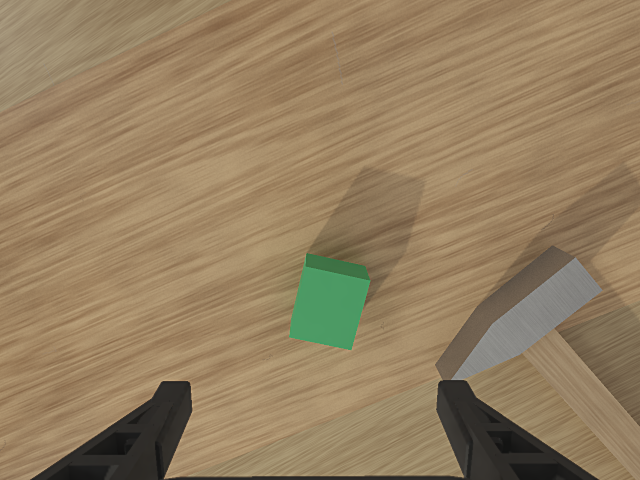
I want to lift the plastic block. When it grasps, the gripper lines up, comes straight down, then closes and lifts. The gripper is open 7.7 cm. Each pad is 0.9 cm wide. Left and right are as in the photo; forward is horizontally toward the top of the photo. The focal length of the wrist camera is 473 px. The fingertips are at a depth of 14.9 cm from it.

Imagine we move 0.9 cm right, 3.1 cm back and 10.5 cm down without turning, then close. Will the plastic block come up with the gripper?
No
